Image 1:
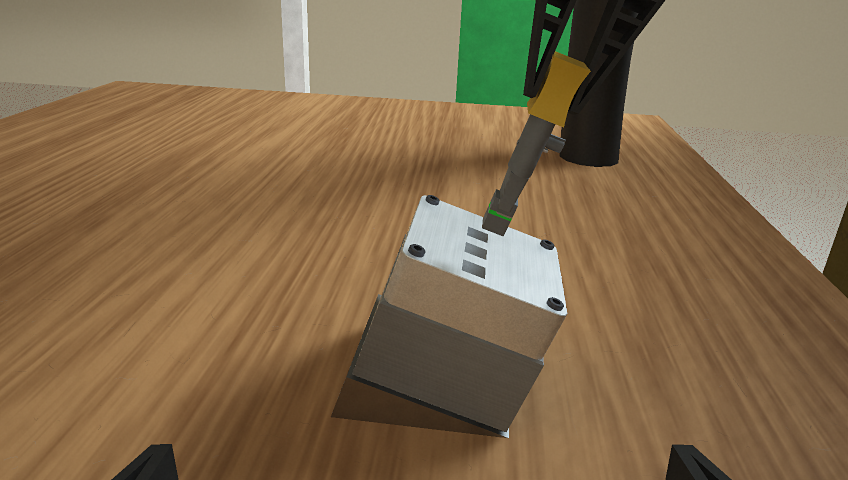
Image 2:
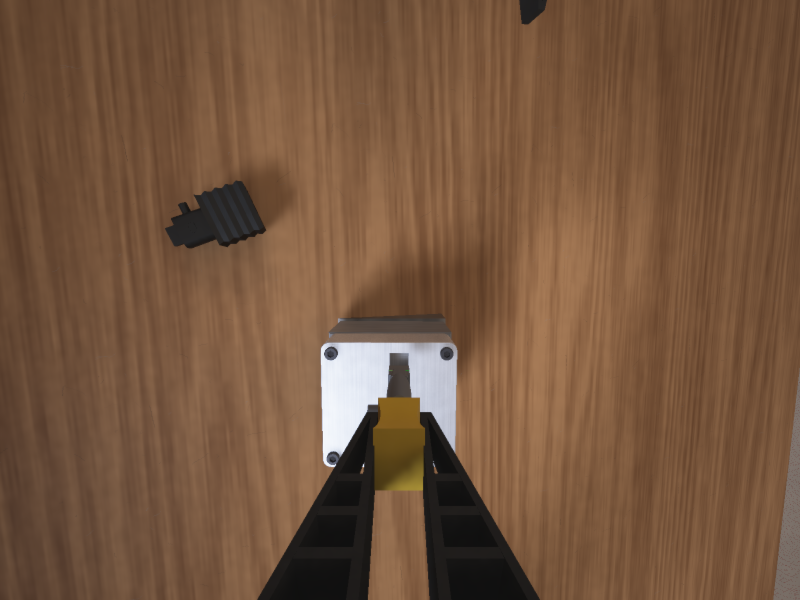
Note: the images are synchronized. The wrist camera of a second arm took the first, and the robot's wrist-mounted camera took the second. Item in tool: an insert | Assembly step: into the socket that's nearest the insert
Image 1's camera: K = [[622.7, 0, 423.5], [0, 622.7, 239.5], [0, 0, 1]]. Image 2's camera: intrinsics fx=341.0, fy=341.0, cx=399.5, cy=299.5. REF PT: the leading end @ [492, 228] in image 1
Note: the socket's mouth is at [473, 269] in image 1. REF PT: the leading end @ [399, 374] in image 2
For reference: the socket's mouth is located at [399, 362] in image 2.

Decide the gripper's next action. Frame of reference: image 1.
It's lined up and straight, so guide it straight in.
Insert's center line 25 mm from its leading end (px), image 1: [519, 169]
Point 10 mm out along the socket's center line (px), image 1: [483, 247]
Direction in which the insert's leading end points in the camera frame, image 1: [-0.34, 0.84, 0.43]
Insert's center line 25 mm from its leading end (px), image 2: [399, 396]
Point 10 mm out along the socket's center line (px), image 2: [399, 368]
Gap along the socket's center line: 19 mm
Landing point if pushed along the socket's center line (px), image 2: [399, 362]
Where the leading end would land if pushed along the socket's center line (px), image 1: [473, 269]
